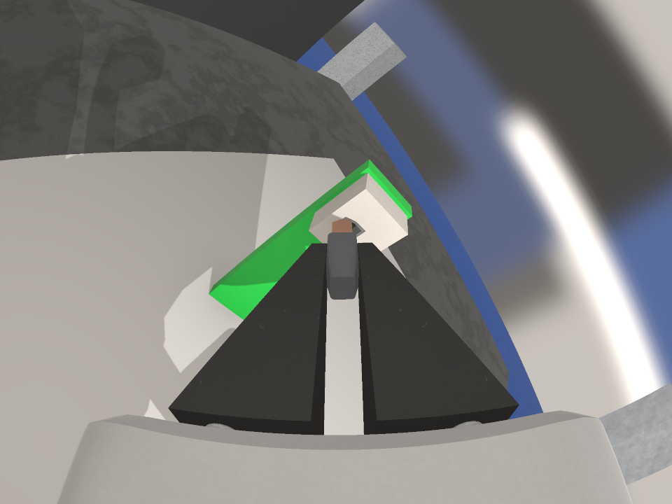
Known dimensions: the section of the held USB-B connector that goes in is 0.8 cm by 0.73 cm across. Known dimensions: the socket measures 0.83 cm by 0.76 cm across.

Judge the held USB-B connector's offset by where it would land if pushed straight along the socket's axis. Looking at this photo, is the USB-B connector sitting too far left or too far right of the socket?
It's sitting too far left.

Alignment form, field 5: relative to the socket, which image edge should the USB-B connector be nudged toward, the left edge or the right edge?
Right edge

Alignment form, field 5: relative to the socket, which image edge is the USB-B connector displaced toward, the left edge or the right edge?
Left edge

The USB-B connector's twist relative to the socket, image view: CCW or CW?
CCW

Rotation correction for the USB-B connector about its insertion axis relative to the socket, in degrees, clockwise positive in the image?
+48.0

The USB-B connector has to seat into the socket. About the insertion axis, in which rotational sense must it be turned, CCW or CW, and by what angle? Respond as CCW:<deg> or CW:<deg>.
CW:48.0

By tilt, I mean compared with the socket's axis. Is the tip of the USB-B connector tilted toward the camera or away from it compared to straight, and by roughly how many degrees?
Away from the camera, 5.5°

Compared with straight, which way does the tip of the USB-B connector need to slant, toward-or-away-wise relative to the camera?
Toward the camera

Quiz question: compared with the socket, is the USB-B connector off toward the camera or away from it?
Toward it

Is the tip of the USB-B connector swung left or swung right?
It's swung left.

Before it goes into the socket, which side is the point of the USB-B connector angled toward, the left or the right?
It's angled toward the left.

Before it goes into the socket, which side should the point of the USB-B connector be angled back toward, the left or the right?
It should be angled back toward the right.
